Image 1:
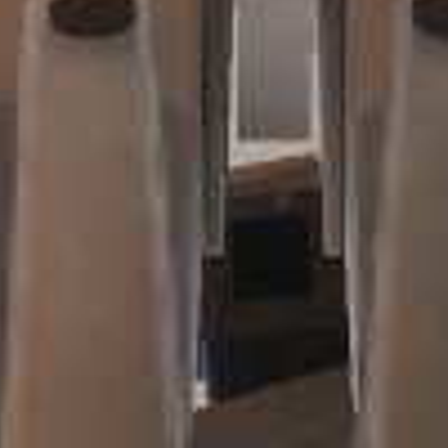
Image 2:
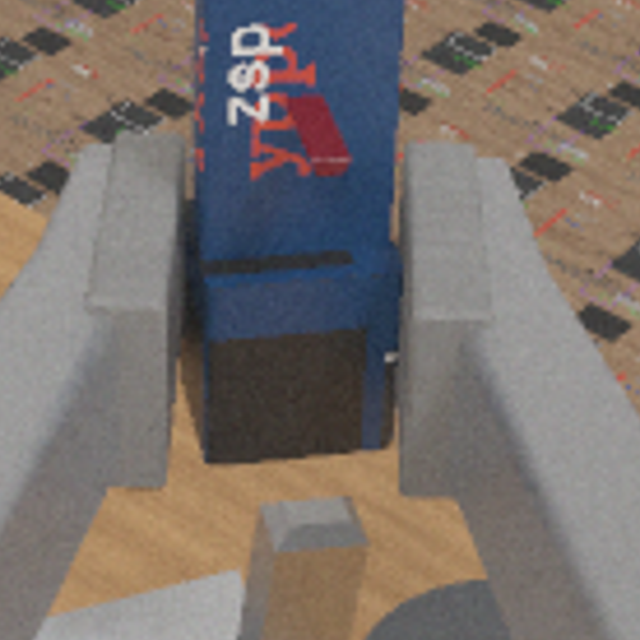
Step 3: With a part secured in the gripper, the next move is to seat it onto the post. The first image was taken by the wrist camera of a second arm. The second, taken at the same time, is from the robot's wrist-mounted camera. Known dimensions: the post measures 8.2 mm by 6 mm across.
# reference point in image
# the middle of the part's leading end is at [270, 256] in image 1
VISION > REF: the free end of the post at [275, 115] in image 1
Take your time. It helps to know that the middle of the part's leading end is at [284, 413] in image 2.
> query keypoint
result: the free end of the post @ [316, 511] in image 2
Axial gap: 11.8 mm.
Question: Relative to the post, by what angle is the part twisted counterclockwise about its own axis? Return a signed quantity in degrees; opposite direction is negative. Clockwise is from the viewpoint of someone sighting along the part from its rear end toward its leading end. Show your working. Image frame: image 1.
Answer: Across its leading end, its midline runs from [194, 265] to [347, 248]
Matched to the post, that would run from [194, 262] to [347, 251]
So it's rolled about 3° clockwise
Final answer: -3
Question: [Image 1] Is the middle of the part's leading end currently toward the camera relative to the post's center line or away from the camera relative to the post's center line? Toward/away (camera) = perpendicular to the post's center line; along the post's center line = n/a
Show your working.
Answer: Image 1: leading end at [270, 256], post at [275, 115]
Image 2: leading end at [284, 413], post at [316, 511]
Let g be the gap along the axis, d the offset away from image 1's camera, and s the offset to the right in image 1
s ≈ -0.4 mm
In image 1 it looks 11.3 mm out along the axis: 0.69 g - 0.73 d = 11.3
In image 2 it looks 7.3 mm out along the axis: 0.74 g + 0.25 d + 0.63 s = 7.3
Solving: g = 11.7 mm, d = -4.4 mm
Final answer: toward
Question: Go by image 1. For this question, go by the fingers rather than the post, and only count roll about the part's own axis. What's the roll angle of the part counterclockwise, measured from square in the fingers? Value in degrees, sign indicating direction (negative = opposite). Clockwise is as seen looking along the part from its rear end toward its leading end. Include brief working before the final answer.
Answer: Across its leading end, its midline runs from [194, 265] to [347, 248]
Square in the fingers, that would run from [196, 278] to [343, 235]
So it's rolled about 13° counterclockwise
Final answer: 13
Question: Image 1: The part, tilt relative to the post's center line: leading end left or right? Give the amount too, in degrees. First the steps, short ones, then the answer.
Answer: Leading end at [270, 256]
10 mm back along its center line: [282, 344]
If it were straight, that would be at [271, 337]
The difference has a component of 11.4 px right
At about 11.55 px/mm, that's 11.4 / 11.55 = 1.0 mm
Its rear end leans asin(1.0 / 10) = 6° that way, so its leading end points left
Final answer: left, 6°
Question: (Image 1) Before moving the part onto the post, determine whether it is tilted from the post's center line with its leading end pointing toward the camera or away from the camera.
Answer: away
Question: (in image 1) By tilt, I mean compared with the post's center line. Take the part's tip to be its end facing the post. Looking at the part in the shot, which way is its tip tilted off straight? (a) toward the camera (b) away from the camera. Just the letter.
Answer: b
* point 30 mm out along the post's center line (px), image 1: [275, 357]
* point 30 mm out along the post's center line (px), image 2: [369, 226]
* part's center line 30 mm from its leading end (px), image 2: [296, 84]
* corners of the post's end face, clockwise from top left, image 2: [282, 501], [341, 496], [351, 520], [291, 526]
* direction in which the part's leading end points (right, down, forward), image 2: [-0.03, 0.89, 0.46]
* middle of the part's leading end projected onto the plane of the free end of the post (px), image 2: [266, 518]
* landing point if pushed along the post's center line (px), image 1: [270, 156]
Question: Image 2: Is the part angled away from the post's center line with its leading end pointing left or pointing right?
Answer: right
